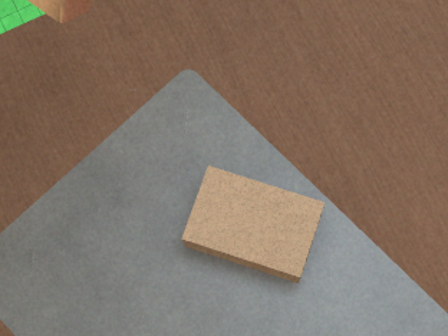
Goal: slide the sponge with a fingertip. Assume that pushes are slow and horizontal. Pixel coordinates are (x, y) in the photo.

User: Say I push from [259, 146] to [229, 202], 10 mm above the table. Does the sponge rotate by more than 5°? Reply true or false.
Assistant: true
